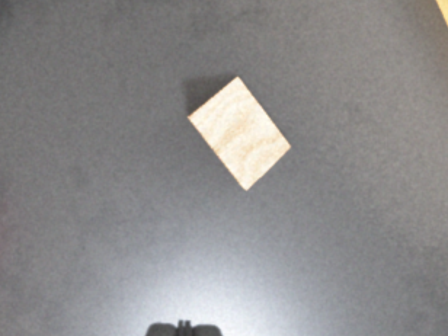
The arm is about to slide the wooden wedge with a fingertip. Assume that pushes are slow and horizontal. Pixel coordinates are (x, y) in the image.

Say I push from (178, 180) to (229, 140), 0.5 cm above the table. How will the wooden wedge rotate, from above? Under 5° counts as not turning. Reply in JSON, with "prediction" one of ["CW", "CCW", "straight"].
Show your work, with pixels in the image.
In the image, it goes mostly right.
The center of mass is at (234, 137).
The push's line passes through the center of mass.
Pushing right, through the center of mass, slides it with almost no turn.
Answer: {"prediction": "straight"}
